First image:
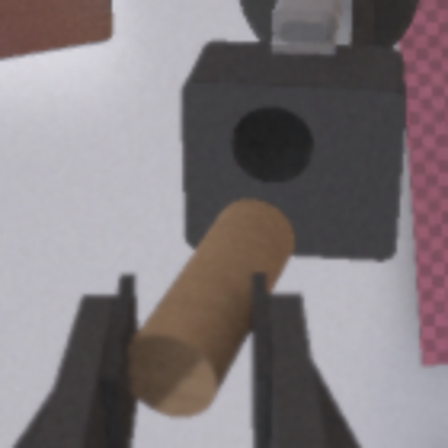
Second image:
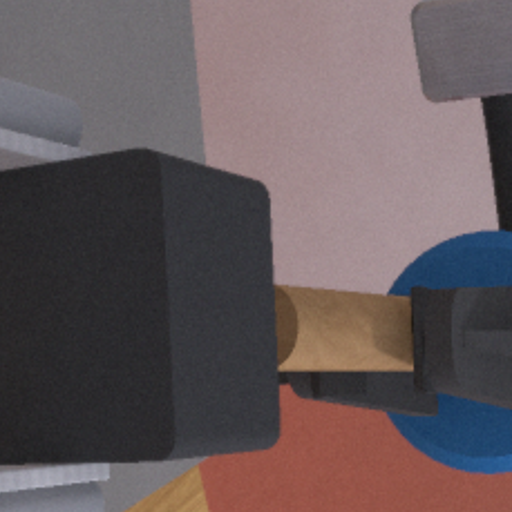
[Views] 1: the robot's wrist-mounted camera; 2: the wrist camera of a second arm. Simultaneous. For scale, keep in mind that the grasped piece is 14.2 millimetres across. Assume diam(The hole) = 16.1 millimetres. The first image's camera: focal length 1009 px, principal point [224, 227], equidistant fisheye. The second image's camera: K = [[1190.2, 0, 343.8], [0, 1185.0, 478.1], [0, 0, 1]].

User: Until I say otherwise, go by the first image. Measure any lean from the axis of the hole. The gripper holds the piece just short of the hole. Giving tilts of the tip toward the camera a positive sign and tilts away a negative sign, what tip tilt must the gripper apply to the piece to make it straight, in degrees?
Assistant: -3°

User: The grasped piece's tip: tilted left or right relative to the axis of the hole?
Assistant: right

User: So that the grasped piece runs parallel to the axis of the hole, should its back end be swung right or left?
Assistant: right

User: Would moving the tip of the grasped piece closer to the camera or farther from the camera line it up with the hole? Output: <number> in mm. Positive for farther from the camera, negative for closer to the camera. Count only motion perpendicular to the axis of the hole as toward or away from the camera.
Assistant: -5.6

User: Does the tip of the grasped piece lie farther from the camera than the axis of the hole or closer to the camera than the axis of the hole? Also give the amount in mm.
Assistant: farther, 5.6 mm
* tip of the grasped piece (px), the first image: [254, 236]
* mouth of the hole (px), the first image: [272, 145]
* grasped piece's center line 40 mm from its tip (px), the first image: [172, 369]
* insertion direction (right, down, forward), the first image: [0.14, -0.47, 0.87]
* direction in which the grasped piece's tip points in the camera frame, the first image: [0.31, -0.46, 0.83]
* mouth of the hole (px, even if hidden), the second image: [166, 281]
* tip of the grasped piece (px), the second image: [264, 327]
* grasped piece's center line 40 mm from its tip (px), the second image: [401, 333]
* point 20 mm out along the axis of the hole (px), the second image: [239, 290]
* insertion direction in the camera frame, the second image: [-0.45, 0.08, -0.89]
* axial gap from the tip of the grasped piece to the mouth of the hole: 26.7 mm
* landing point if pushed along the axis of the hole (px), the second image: [170, 320]
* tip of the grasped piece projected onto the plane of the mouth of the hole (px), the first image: [270, 171]
